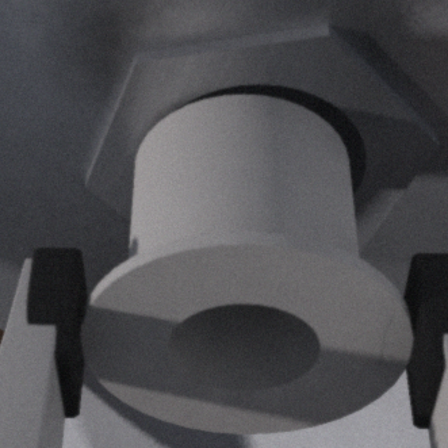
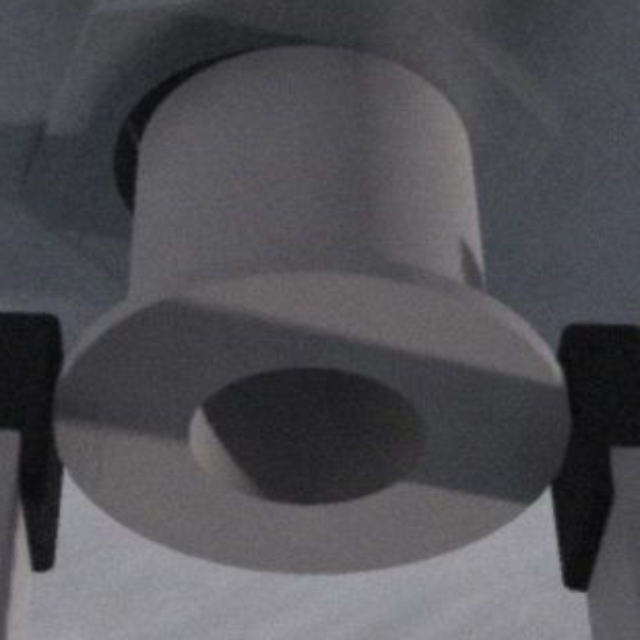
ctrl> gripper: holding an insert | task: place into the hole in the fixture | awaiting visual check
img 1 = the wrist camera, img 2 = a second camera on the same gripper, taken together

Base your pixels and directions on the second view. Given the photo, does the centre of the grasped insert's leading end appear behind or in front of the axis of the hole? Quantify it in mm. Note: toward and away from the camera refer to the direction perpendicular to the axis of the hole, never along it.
In front, 0.7 mm
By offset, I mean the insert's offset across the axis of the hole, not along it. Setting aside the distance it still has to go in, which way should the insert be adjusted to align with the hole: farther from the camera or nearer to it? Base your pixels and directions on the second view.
Farther
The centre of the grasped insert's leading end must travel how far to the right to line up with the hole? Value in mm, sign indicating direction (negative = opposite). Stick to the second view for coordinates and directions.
-2.2
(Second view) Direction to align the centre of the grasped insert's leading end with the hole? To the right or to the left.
Left
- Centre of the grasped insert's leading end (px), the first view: (240, 172)
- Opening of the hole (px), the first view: (255, 166)
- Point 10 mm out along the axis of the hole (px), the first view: (256, 215)
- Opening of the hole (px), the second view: (279, 169)
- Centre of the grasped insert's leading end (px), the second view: (302, 168)
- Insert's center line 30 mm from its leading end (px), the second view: (306, 420)
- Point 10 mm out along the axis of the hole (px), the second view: (280, 247)
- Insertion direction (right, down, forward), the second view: [0.08, -0.74, 0.66]
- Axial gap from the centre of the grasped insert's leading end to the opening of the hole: 0.5 mm
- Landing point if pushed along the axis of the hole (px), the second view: (302, 165)
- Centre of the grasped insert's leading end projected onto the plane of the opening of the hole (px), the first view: (240, 170)
